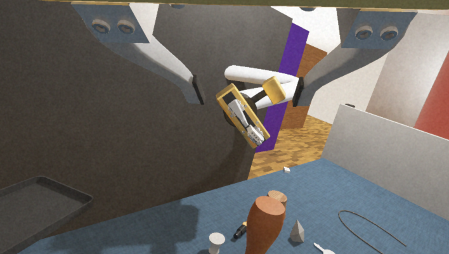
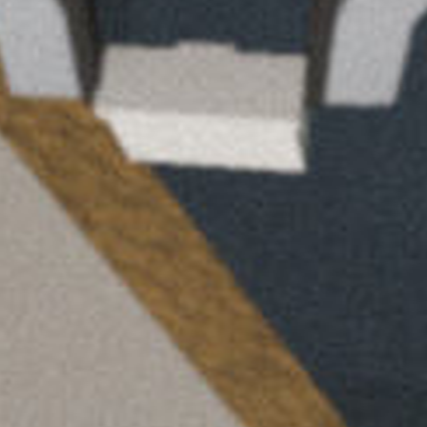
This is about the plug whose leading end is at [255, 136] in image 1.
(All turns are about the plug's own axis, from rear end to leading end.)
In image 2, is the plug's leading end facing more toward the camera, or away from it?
away
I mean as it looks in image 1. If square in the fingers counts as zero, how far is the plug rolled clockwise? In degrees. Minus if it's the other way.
-5.7
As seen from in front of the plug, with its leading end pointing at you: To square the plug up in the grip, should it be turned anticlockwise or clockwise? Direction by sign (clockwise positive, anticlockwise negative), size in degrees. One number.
5.7
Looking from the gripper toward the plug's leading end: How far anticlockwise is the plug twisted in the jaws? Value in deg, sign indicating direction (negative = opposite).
-5.7
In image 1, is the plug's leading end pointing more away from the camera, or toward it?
toward
